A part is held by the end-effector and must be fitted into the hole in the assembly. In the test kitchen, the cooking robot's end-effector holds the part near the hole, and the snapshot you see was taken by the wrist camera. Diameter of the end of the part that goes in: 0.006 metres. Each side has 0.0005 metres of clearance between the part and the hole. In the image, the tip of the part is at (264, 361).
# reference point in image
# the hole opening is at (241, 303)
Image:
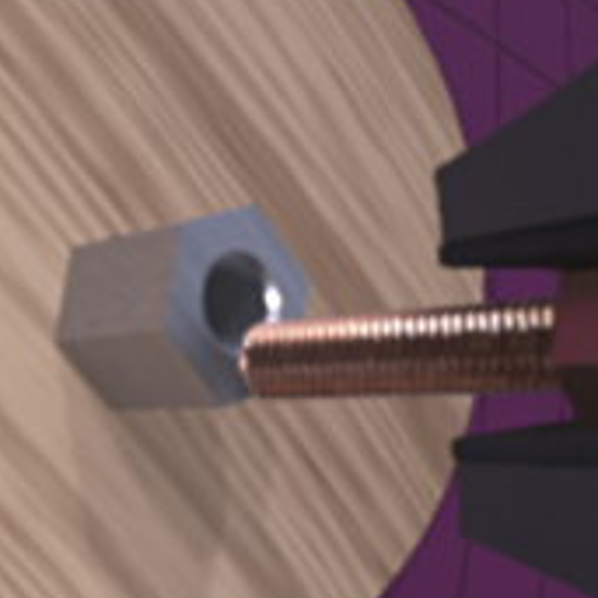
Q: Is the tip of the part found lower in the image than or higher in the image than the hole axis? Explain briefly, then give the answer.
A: Tip at (264, 361), hole at (241, 303)
Gap along the axis ≈ 0.3 mm
Pushed straight in, it lands at (262, 361)
Its miss has a component of 60.0 px toward the bottom of the picture
Scale that way ≈ 13.41 px/mm
Offset = 60.0 / 13.41 = 4.5 mm
Final answer: lower
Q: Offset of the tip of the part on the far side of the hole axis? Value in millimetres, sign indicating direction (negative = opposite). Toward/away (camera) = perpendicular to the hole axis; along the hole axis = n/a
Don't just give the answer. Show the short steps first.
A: Tip at (264, 361), hole at (241, 303)
Gap along the axis ≈ 0.3 mm
Pushed straight in, it lands at (262, 361)
Its miss has a component of 14.7 px further from the camera
Scale that way ≈ 9.37 px/mm
Offset = 14.7 / 9.37 = 1.6 mm
Final answer: 1.6
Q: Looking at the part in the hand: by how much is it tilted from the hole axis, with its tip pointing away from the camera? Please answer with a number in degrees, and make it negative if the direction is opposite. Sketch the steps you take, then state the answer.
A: If it were straight, the part would be seen about 45° from end-on
It's seen about 48° from end-on
Its rear end leans 48 - 45 = 3° further from the camera, so its tip points nearer to the camera
Final answer: -3
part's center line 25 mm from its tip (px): (557, 344)
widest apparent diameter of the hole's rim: 94 px
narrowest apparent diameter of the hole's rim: 66 px
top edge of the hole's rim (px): (235, 256)
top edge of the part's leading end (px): (261, 322)
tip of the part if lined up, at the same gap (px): (244, 303)
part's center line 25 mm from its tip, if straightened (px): (544, 341)
